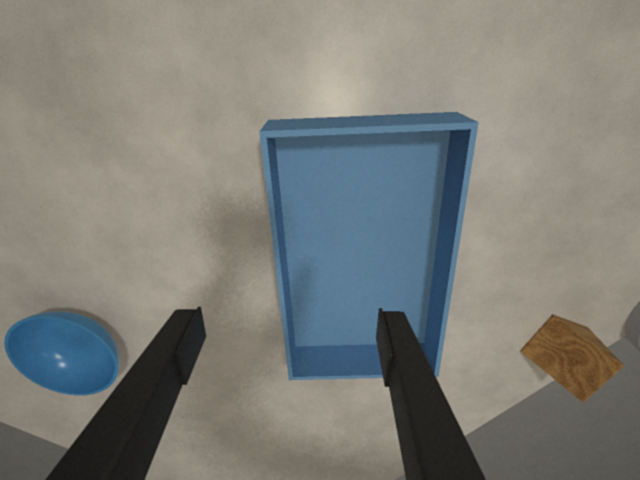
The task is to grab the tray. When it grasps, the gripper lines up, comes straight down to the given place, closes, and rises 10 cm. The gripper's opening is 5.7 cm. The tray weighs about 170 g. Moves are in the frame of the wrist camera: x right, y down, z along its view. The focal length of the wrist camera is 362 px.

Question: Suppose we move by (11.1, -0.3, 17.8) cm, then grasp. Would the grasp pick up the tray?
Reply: Yes

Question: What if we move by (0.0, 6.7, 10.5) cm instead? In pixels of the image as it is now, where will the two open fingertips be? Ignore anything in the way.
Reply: (258, 392) and (350, 393)

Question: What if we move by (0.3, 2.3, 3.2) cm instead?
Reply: (235, 358) and (371, 359)

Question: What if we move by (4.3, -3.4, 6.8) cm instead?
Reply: (329, 226) and (439, 227)

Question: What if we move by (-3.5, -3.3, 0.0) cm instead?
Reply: (98, 220) and (271, 222)
